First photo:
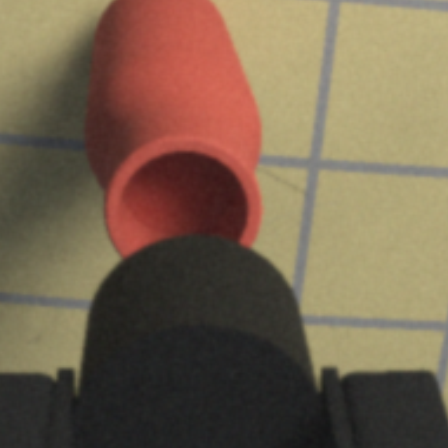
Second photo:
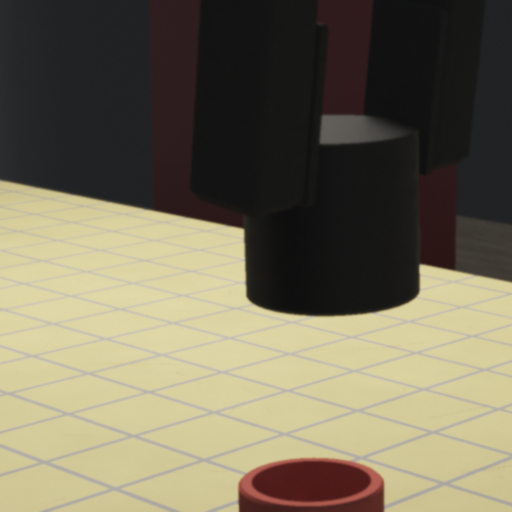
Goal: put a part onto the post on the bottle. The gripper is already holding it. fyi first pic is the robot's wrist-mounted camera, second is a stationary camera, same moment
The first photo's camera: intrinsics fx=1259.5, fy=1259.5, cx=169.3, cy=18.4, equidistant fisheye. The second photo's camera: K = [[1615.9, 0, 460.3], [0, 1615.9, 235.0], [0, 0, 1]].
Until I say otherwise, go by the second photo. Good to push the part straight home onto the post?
Not yet. Move the part 4 mm left and 3 mm away from the camera. Then guide it straight on.
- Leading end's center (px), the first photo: [194, 333]
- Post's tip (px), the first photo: [183, 212]
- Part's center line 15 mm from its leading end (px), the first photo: [196, 386]
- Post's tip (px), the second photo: [311, 480]
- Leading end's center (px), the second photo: [333, 293]
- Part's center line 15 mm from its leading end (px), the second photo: [331, 205]
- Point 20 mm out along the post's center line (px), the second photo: [311, 368]
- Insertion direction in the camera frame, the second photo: [-0.02, 0.98, 0.20]
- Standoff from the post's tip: 34 mm
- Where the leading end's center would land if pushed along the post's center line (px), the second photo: [333, 486]
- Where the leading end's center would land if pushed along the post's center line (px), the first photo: [182, 241]
